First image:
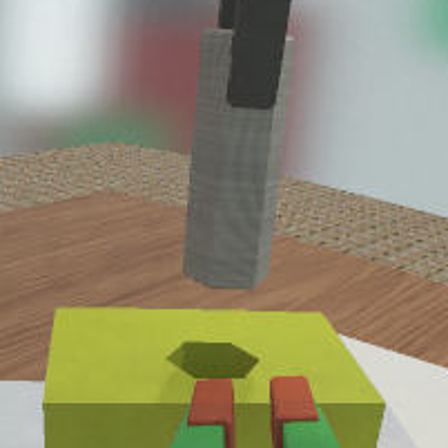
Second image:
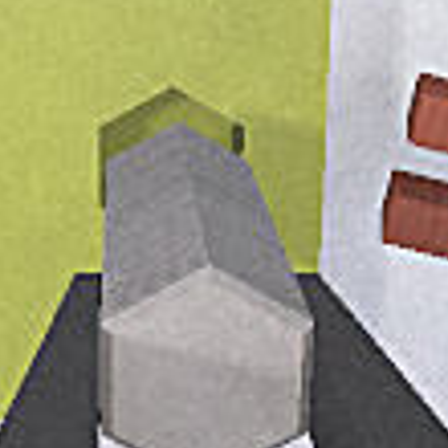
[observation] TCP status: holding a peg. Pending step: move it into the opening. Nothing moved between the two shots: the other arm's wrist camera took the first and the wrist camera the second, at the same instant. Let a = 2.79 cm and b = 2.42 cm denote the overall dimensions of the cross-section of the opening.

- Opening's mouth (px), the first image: x=213, y=359
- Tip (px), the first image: x=225, y=277
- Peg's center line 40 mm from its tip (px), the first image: x=239, y=133
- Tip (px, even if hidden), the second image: x=177, y=198
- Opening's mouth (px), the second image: x=171, y=167
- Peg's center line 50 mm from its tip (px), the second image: x=196, y=321
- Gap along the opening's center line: 24.7 mm
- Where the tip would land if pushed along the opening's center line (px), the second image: x=170, y=159
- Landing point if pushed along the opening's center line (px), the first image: x=217, y=359
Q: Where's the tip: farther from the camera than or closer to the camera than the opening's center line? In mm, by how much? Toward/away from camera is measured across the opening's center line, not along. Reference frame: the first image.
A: Farther, 0.4 mm
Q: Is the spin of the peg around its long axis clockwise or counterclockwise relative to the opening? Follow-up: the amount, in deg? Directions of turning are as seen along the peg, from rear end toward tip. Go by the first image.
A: 0°
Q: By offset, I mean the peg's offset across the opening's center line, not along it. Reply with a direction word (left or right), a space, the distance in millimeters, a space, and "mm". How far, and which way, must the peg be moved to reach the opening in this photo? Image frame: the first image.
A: left 1.4 mm
